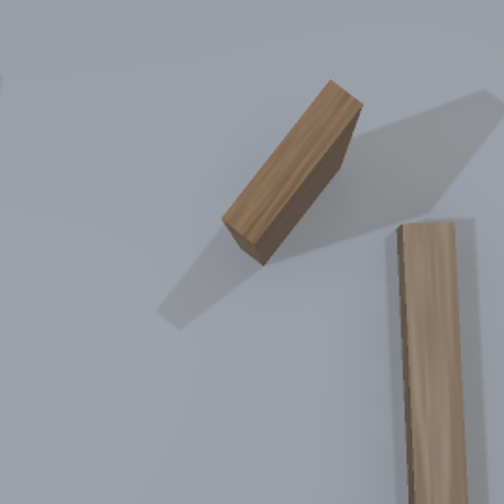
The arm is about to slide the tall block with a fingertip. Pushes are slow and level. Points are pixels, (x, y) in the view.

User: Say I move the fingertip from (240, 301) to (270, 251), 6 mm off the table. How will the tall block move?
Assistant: It slides along with almost no turn.
